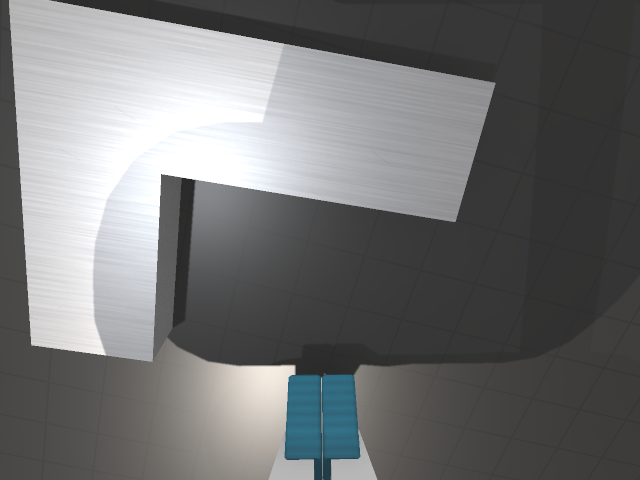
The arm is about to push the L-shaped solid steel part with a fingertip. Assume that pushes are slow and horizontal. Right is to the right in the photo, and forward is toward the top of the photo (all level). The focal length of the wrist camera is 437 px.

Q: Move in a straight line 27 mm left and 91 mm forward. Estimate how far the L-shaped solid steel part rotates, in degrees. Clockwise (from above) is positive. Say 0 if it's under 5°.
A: -30

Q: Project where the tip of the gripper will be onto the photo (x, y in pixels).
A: (182, 7)

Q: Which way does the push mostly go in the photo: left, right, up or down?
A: up

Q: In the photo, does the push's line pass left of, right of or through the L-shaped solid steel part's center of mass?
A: Right of it

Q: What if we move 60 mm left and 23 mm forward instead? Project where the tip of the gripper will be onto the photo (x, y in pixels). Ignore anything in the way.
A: (78, 314)

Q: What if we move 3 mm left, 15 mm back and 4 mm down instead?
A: (312, 423)
